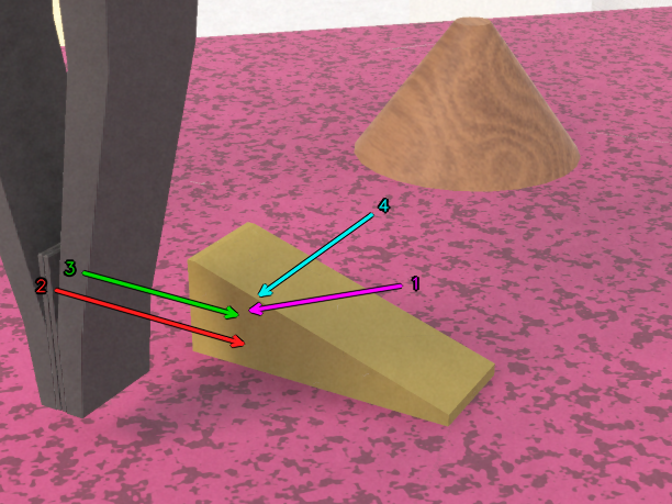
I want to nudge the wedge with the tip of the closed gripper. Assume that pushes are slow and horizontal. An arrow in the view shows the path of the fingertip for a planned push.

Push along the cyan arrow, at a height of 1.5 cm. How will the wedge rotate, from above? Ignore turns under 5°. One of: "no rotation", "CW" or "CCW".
CCW
